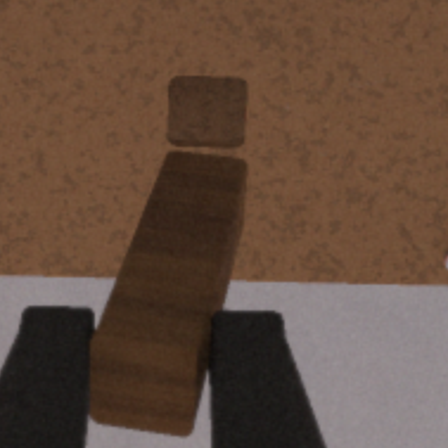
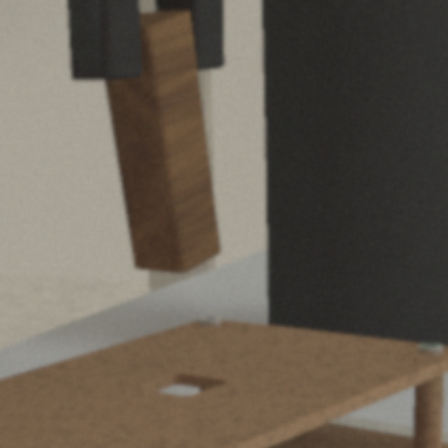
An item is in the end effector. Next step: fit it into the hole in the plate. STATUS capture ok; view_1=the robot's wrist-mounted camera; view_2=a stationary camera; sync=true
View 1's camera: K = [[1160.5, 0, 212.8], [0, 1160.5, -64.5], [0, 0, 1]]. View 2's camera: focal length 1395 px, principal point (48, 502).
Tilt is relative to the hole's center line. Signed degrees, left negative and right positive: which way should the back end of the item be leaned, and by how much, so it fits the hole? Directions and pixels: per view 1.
+10.7°

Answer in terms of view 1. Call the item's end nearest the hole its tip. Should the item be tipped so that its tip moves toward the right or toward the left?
Its tip should move toward the left.

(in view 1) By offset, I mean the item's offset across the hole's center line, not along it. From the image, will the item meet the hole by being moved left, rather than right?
No

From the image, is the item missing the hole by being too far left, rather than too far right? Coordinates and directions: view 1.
Yes

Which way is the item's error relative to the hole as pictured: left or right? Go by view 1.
Left
